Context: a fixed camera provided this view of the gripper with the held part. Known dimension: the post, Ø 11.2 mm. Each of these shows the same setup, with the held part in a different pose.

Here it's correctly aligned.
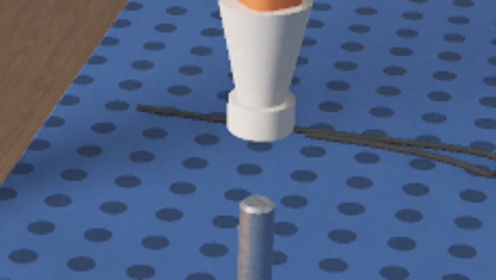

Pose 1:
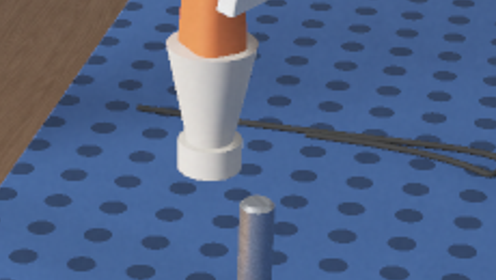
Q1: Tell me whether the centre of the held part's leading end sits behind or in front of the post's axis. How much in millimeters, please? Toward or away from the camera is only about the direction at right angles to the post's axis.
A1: Behind, 11.7 mm

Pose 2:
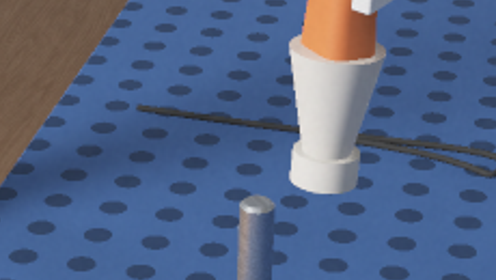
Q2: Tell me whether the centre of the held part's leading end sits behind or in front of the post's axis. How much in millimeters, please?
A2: In front, 11.8 mm

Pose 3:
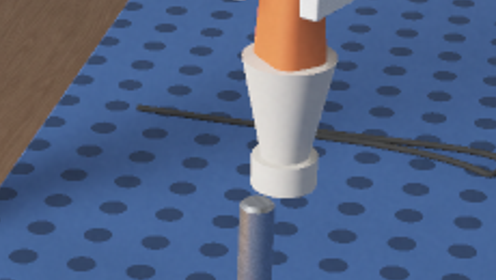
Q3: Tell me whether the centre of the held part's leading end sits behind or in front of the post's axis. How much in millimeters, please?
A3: In front, 6.1 mm

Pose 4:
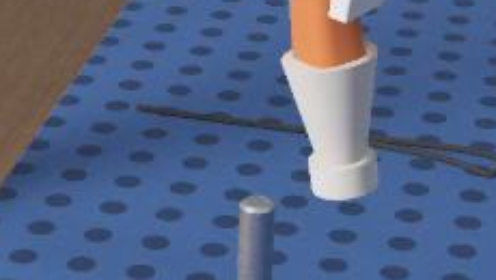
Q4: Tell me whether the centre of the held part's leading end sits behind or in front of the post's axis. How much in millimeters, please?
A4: In front, 11.1 mm

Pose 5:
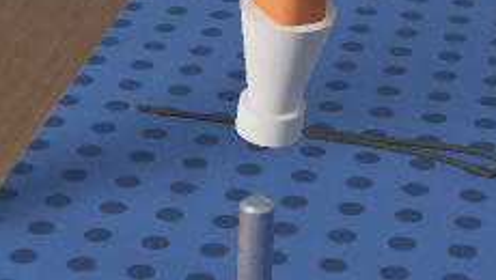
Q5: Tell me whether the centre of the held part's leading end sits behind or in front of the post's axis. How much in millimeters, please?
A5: In front, 0.8 mm

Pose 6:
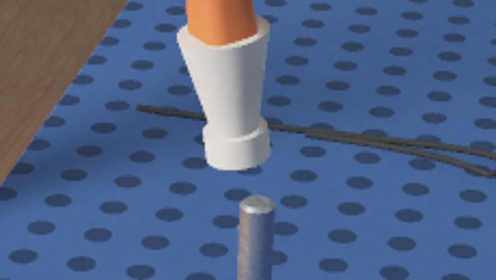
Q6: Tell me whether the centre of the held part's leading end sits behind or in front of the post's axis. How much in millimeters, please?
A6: Behind, 7.8 mm
